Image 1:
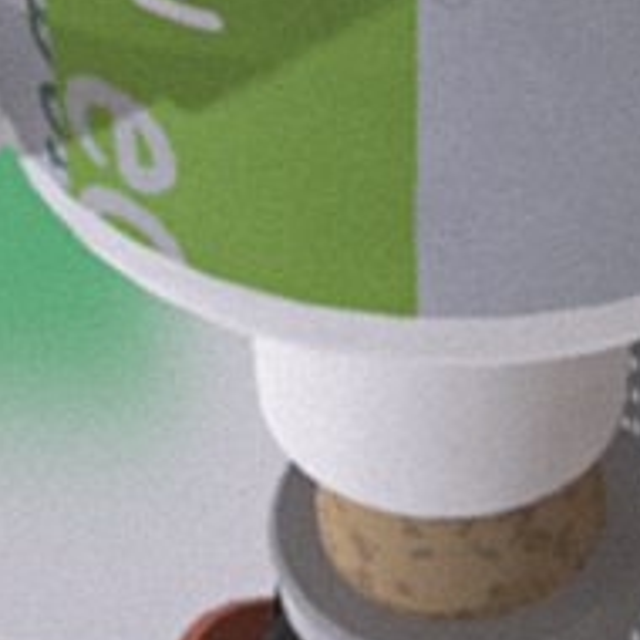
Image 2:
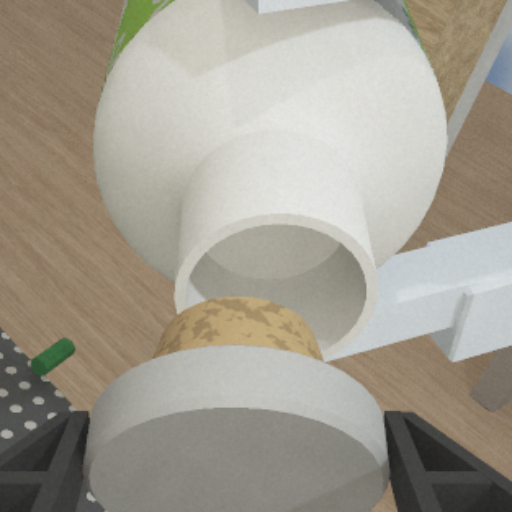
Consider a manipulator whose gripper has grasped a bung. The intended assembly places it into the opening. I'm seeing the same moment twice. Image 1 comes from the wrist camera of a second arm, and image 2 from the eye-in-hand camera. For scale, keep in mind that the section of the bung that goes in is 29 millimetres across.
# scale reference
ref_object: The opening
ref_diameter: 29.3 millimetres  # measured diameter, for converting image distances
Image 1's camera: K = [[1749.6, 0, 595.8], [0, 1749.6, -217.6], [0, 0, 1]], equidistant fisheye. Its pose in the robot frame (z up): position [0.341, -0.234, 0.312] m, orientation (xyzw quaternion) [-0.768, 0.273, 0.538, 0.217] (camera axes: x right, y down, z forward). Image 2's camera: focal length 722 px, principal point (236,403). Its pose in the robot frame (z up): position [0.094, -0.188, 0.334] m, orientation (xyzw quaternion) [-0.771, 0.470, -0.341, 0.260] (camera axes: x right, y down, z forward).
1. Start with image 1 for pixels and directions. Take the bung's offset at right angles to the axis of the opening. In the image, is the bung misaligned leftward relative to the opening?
No

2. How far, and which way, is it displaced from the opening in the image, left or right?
0.6 mm right

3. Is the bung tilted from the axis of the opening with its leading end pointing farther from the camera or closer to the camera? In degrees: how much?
1° closer

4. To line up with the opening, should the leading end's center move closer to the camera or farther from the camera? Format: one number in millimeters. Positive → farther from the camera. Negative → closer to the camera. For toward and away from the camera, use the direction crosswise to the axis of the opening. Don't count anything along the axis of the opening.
-6.1

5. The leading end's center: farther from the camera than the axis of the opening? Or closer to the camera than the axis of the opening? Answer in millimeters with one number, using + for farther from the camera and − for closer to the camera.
6.1

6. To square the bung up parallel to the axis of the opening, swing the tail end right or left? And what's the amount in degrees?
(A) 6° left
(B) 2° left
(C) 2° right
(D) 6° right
A

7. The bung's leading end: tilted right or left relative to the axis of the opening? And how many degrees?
6° left
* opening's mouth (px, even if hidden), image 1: (442,376)
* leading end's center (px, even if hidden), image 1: (448,411)
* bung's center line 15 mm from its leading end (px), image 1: (462,505)
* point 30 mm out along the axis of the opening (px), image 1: (441,572)
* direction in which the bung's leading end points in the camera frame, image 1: [-0.04, -0.88, -0.47]
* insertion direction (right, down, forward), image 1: [0.06, -0.89, -0.46]
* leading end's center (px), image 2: (238,350)
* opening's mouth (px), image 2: (275,299)
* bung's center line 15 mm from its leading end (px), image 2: (237,432)
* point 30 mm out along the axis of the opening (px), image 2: (283,445)
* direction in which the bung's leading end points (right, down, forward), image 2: [0.02, -0.81, 0.58]
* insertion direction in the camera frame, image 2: [0.00, -0.75, 0.66]
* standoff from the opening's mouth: 11.6 mm
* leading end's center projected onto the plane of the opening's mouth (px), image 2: (238,300)
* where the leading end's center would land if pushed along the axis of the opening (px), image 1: (449,328)

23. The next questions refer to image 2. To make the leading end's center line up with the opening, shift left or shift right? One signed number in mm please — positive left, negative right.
-6.1

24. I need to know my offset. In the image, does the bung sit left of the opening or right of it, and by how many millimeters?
Left of it, 6.1 mm

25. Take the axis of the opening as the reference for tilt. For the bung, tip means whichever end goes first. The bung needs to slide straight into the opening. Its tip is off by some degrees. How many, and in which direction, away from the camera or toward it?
6 degrees, toward the camera.
